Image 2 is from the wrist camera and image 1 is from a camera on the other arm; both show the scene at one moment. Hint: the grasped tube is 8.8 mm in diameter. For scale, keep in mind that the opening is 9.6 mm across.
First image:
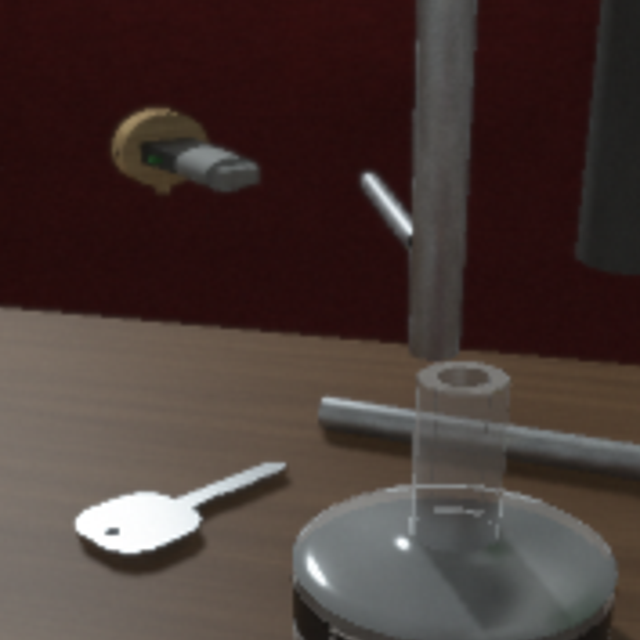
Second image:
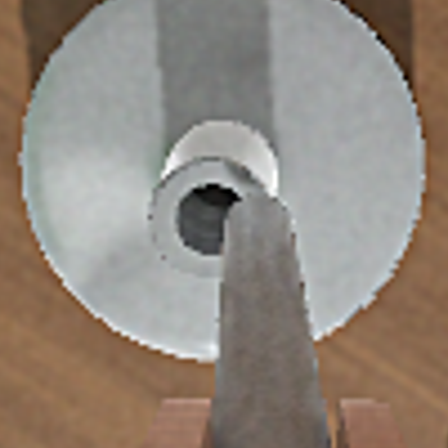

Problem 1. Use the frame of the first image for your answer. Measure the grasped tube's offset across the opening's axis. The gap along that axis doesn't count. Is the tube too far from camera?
No
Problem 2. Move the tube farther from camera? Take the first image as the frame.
Yes
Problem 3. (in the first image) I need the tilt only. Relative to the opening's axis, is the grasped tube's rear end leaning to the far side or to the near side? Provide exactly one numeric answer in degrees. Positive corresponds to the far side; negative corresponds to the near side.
-2.8
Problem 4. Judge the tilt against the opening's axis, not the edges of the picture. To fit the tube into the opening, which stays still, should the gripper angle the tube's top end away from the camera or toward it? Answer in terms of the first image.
Angle the top end 2.8 degrees away from the camera.
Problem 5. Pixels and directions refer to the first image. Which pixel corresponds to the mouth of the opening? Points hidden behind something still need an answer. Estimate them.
[464, 377]
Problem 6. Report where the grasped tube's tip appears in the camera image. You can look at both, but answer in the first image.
[433, 351]
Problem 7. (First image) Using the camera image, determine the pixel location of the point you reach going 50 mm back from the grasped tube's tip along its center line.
[445, 42]
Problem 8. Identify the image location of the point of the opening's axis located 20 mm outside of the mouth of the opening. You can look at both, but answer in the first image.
[471, 265]
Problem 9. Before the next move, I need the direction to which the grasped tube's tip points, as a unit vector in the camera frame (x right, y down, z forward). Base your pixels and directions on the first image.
[0.01, 0.85, 0.53]
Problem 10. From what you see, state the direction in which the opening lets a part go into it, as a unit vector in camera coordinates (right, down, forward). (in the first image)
[0.00, 0.87, 0.49]
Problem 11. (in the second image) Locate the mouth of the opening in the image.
[212, 220]
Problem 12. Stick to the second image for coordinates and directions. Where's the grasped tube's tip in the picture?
[258, 228]
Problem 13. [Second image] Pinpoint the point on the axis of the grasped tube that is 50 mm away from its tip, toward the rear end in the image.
[264, 324]
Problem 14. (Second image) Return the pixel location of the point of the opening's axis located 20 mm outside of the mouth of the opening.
[204, 257]
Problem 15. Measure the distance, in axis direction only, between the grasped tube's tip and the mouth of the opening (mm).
5.6 mm
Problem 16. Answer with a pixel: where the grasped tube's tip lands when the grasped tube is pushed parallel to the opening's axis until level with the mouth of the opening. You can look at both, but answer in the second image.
[259, 218]
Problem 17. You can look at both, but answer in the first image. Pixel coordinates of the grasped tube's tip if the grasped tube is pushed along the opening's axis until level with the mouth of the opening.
[432, 381]
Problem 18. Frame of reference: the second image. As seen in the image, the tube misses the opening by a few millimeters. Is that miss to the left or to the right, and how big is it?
To the right, 6.2 mm
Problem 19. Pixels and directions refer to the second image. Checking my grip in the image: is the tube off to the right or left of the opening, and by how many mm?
Right, 6.2 mm
